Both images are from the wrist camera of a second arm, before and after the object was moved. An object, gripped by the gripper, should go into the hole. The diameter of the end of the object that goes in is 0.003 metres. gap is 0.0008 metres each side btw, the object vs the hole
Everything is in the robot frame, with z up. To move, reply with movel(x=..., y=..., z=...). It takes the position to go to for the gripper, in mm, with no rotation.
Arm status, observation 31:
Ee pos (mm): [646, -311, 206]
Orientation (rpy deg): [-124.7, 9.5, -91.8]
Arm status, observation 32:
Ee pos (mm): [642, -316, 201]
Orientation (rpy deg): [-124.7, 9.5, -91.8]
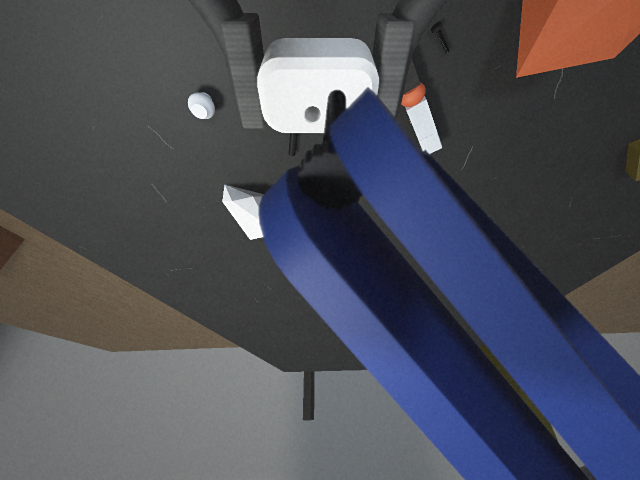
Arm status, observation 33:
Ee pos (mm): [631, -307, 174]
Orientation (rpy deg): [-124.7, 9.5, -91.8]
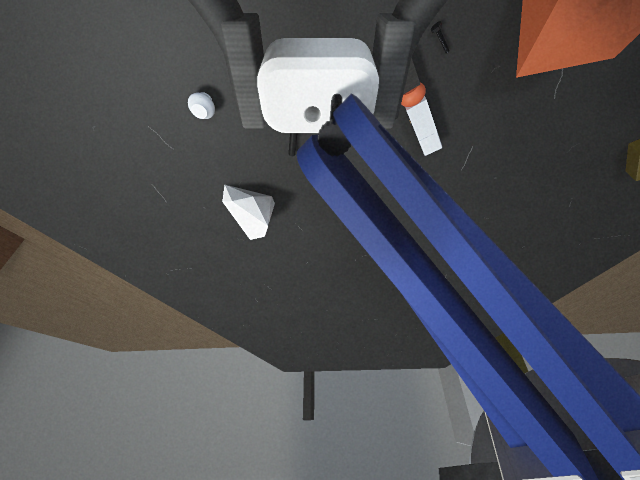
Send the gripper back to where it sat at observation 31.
movel(x=646, y=-311, z=206)
